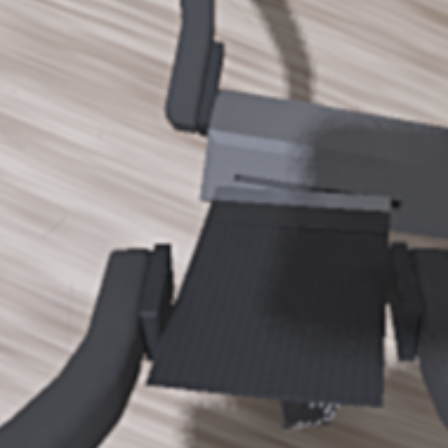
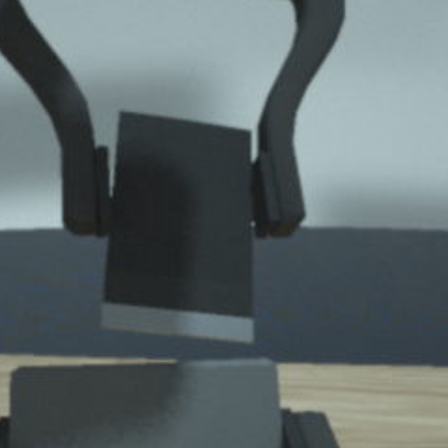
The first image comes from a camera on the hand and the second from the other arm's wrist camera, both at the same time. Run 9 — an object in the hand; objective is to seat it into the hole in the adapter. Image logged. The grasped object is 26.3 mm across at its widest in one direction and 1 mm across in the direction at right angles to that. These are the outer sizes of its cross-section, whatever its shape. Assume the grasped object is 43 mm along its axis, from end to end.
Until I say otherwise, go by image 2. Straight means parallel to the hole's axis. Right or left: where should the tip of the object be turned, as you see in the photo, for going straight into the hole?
right
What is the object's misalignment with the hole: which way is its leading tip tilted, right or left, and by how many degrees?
Left, 5 degrees
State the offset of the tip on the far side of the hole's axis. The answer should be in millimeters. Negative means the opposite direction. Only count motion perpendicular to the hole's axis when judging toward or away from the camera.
-2.8
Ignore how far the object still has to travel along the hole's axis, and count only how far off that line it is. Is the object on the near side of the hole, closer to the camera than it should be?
Yes
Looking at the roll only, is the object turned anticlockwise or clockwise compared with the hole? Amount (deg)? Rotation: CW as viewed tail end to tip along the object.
Anticlockwise, 10°
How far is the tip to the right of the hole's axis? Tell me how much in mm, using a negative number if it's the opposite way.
3.1
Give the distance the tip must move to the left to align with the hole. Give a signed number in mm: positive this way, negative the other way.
3.1
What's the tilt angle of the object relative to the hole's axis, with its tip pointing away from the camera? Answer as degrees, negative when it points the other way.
1
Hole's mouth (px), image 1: (318, 192)
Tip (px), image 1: (302, 194)
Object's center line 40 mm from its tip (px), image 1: (266, 376)
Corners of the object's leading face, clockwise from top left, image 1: (217, 185), (389, 196), (389, 202), (217, 191)
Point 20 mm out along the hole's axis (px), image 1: (318, 271)
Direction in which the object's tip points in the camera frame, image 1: [0.14, -0.48, 0.87]
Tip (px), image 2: (177, 334)
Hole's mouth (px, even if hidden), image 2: (161, 371)
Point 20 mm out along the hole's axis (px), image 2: (157, 263)
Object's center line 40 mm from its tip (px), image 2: (186, 134)
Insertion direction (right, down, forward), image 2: [0.03, 0.95, -0.30]
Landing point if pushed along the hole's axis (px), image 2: (179, 366)
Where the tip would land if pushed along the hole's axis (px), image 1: (303, 174)
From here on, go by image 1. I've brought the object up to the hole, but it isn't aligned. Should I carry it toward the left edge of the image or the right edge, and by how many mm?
The right edge, 2.4 mm
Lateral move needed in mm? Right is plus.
2.4 mm
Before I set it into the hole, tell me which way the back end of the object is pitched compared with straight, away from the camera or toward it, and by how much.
Toward the camera by 2°
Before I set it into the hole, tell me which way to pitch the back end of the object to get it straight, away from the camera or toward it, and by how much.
Away from the camera by 2°
